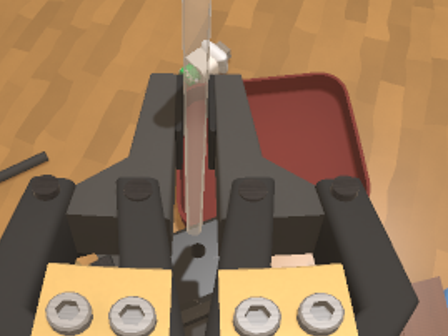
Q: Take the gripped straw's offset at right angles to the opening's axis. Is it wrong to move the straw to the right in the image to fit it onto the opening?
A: No
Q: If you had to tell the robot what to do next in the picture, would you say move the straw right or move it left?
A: I'd say move it right.
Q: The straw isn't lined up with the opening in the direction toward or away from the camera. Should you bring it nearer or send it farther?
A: Nearer
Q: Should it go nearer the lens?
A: Yes
